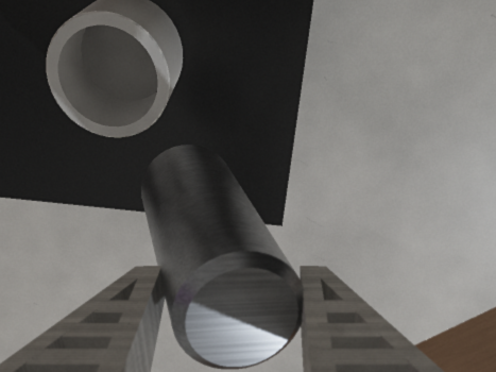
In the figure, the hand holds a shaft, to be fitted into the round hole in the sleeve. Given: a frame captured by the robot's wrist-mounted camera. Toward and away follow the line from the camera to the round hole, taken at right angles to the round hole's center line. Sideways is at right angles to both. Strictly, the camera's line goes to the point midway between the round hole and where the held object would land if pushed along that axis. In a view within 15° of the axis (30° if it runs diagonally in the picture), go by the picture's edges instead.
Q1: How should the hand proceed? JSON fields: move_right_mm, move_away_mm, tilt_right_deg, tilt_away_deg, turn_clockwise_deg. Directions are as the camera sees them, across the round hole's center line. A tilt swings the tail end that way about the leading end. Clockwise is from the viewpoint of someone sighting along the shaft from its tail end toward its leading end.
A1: {"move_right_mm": -28.3, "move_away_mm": -11.8, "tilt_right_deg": -11, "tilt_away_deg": 11, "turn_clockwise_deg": 0}
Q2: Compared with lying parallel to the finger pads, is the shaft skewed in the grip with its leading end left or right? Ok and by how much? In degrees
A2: 15° left
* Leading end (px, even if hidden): [187, 187]
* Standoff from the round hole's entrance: 10 mm
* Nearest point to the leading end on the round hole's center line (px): [98, 89]
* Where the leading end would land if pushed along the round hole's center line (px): [191, 172]
